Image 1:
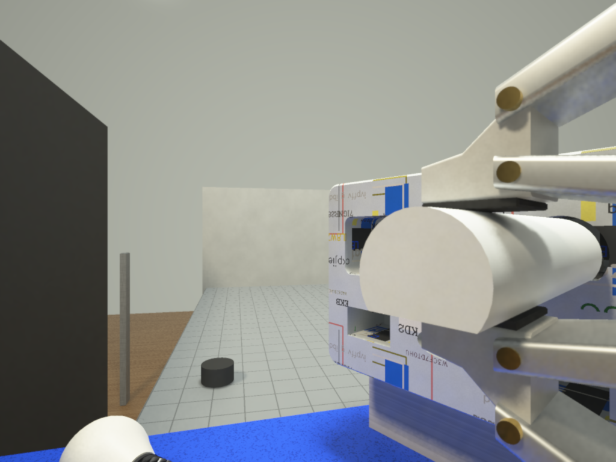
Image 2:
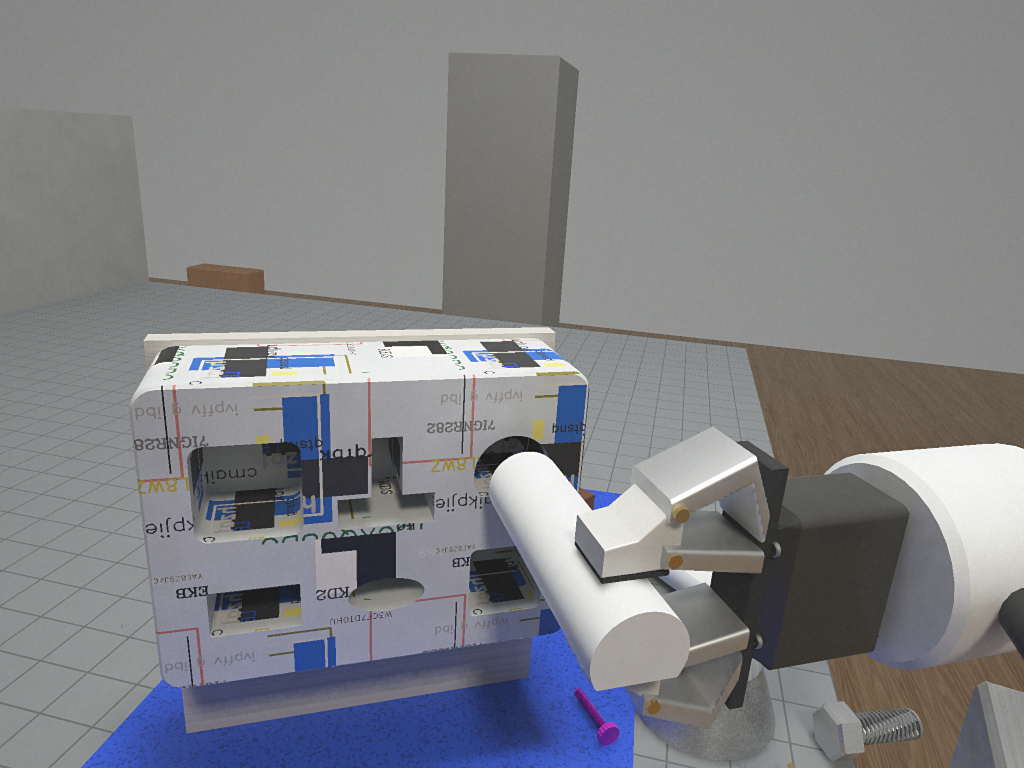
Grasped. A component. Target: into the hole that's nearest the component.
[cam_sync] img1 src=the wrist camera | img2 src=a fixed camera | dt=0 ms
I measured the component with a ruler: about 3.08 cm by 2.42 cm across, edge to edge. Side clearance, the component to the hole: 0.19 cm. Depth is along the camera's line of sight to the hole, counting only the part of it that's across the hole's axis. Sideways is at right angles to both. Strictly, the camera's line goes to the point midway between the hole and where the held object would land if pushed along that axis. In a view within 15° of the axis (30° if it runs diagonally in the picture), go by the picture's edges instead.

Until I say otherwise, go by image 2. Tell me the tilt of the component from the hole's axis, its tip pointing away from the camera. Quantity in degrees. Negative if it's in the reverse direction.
0

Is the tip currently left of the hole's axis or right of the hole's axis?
Right

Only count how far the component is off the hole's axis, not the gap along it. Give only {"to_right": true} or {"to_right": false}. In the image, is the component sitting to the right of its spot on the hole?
{"to_right": true}
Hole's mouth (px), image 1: (559, 254)
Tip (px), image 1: (554, 255)
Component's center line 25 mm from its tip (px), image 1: (536, 258)
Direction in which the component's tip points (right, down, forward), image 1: [0.74, 0.00, 0.67]
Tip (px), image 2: (524, 485)
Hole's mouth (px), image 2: (512, 472)
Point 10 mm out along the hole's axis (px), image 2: (519, 482)
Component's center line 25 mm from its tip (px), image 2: (544, 514)
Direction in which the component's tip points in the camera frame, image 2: [-0.28, -0.32, 0.90]
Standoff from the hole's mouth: 13.2 mm
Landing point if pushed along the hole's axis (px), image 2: (515, 472)
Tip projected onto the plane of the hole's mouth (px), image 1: (562, 253)
